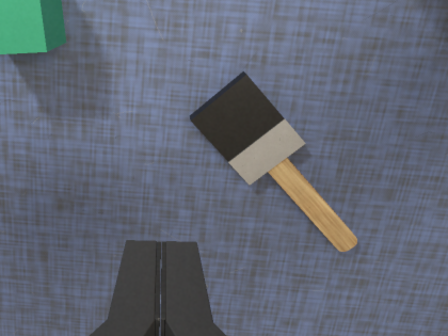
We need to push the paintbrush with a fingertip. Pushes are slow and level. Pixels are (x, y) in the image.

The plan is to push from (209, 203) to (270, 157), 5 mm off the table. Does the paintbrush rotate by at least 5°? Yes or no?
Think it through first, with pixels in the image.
In the image, it goes mostly right.
The center of mass is at (271, 157).
The push's line passes through the center of mass.
Pushing right, through the center of mass, slides it with almost no turn.
Answer: No
